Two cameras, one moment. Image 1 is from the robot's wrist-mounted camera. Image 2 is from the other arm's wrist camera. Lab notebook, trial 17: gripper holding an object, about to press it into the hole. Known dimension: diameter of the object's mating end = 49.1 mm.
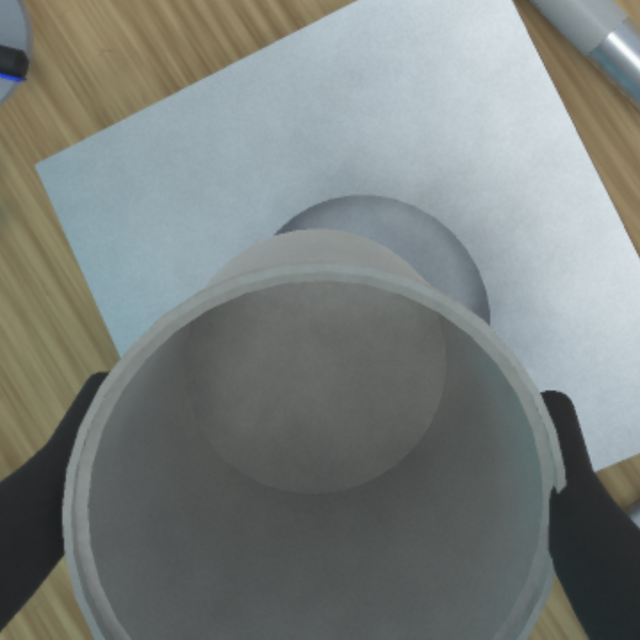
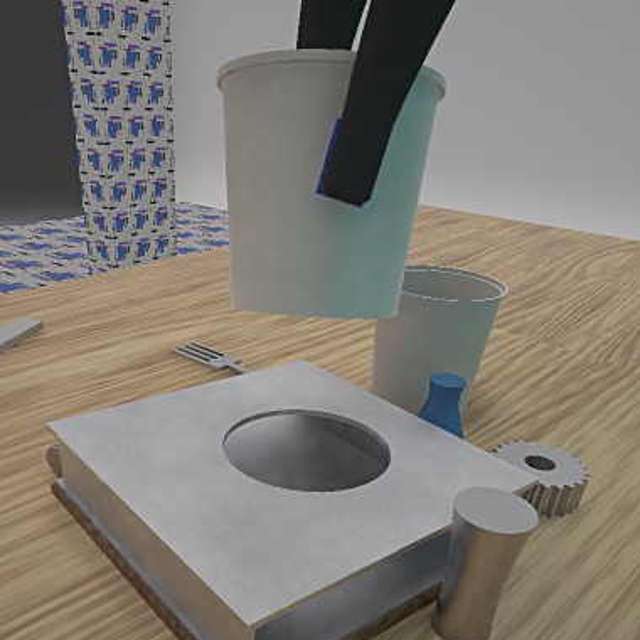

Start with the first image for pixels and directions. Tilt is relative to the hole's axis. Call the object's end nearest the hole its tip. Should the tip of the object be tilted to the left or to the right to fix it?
The tip should be tilted to the right.
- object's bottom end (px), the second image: (313, 310)
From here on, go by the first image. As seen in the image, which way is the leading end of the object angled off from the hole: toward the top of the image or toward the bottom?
top
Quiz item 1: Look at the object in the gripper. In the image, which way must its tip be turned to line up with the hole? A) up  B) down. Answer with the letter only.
B
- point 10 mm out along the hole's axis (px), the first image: (356, 330)
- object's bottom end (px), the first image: (316, 363)
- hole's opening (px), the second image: (306, 446)
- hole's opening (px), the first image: (364, 320)
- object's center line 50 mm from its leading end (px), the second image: (327, 118)
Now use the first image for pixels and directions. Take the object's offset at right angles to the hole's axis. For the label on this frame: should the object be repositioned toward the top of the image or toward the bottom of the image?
Bottom
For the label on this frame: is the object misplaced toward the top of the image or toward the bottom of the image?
Top
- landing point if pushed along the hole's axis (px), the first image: (360, 310)
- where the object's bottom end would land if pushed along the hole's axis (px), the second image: (300, 448)
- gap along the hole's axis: 47.1 mm
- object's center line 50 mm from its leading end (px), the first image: (318, 484)
